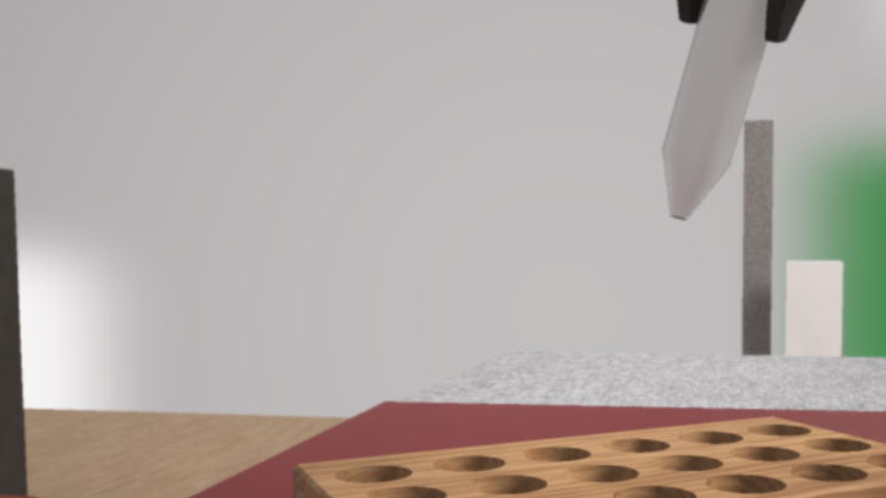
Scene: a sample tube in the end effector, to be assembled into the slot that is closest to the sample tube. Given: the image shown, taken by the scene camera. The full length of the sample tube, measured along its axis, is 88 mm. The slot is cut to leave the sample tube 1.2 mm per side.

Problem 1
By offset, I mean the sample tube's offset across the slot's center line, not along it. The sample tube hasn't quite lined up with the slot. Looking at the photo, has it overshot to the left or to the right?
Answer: It has overshot to the left.

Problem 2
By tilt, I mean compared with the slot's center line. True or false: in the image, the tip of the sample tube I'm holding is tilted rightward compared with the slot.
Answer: False

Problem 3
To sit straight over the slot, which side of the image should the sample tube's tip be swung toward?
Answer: Right

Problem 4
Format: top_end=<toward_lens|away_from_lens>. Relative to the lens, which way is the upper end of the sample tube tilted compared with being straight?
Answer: top_end=toward_lens

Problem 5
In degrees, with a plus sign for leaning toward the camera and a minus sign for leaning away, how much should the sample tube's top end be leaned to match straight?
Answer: -8.3°

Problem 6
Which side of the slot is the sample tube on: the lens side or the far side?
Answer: the lens side

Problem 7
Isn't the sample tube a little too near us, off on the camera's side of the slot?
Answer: Yes

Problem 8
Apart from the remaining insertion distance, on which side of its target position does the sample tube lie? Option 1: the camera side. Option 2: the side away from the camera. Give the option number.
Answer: 1
